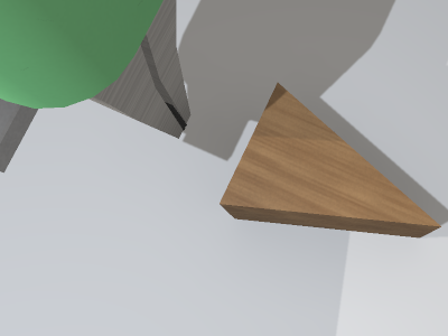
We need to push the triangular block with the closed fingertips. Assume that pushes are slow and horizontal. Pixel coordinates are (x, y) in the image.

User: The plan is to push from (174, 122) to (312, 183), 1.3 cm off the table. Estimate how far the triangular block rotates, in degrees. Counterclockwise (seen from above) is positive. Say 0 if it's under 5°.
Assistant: 0
